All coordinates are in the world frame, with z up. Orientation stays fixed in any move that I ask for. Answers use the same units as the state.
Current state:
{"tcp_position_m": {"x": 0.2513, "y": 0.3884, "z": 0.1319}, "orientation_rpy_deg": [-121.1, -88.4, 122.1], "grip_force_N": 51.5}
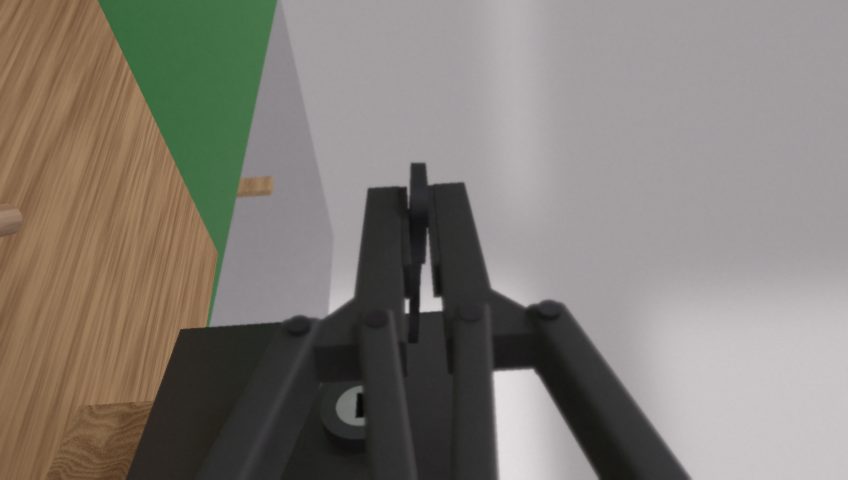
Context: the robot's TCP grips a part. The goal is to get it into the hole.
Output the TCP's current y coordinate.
0.3884 m
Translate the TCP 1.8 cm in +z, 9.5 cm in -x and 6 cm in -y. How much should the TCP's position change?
{"x": -0.0950, "y": -0.0600, "z": 0.0180}
